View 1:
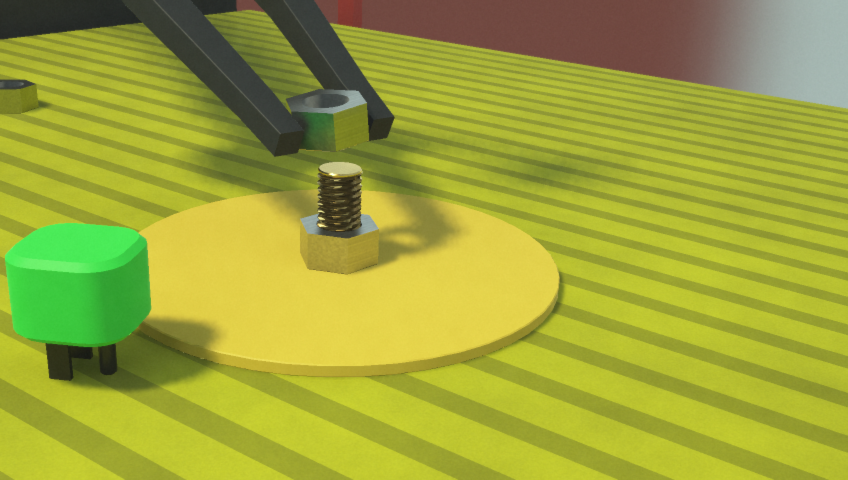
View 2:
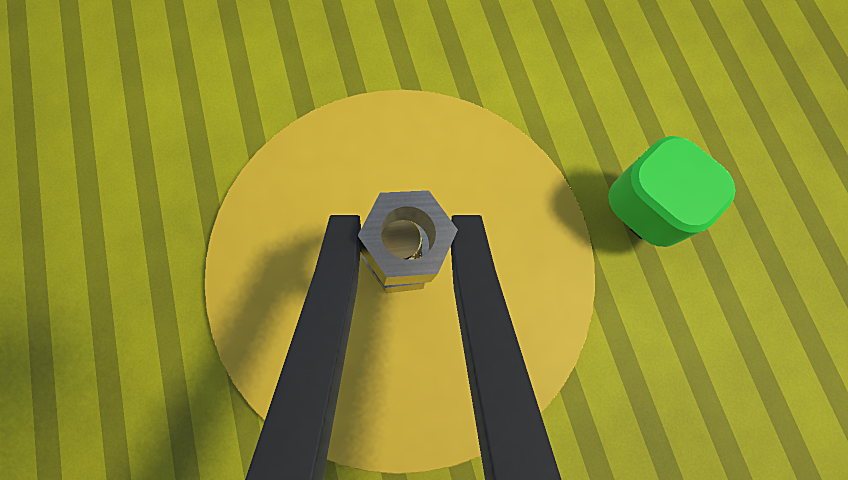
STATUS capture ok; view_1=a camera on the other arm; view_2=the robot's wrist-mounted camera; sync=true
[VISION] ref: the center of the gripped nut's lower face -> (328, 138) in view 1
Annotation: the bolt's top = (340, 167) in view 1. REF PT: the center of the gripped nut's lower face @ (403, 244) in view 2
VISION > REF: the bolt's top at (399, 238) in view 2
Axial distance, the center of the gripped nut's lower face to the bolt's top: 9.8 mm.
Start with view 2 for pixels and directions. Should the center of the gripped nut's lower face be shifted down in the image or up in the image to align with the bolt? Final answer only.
Up
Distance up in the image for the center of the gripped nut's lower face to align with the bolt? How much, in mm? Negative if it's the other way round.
4.6
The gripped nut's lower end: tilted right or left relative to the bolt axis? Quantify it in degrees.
Left, 6°
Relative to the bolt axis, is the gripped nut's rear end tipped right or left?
Right
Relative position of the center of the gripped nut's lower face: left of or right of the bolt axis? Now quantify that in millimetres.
Right, 1.7 mm
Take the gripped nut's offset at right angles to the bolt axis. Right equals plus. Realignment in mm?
-1.7 mm
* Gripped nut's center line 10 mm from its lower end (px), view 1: (326, 110)
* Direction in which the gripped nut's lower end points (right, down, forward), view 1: [0.04, 0.90, 0.43]
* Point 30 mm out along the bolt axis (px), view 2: (397, 210)
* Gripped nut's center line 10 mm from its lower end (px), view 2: (407, 235)
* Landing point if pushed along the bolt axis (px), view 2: (404, 251)
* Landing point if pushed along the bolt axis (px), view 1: (328, 165)
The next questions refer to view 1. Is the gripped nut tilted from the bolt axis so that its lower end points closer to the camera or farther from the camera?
Farther
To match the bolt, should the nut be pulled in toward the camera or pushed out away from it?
Pulled in
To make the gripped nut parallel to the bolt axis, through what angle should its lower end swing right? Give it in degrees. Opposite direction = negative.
-5
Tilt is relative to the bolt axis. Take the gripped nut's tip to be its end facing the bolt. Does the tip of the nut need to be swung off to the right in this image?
No.
